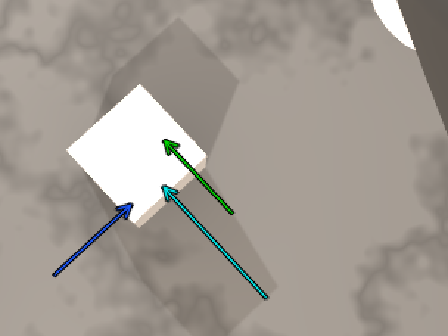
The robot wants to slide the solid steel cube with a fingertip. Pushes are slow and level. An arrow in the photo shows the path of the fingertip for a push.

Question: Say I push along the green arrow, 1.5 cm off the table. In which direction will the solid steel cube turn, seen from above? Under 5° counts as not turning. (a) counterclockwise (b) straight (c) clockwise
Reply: a
